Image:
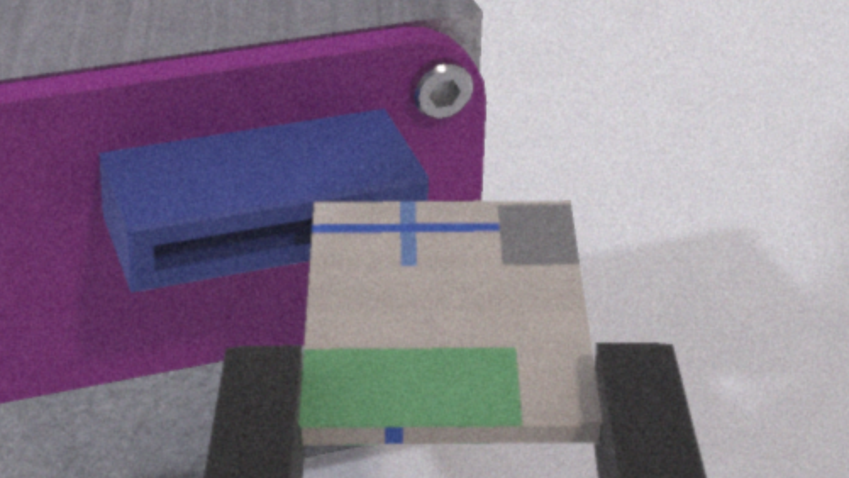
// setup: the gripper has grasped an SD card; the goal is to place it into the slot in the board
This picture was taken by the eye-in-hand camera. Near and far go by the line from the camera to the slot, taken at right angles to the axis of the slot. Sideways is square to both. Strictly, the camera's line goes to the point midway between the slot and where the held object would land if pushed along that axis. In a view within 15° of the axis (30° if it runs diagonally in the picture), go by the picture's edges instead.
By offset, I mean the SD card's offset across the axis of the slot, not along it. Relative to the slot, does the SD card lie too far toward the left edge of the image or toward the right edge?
It lies too far toward the right edge.
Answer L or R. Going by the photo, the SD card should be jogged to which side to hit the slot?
L
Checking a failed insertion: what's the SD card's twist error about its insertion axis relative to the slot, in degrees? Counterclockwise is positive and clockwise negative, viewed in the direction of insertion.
1.9°
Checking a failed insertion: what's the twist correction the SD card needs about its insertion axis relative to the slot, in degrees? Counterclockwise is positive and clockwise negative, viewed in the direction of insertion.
-1.9°
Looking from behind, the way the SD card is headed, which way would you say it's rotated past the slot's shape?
Counterclockwise.
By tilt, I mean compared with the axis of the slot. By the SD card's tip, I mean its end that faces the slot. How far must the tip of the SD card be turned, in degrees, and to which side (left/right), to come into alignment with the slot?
17.1 degrees, left
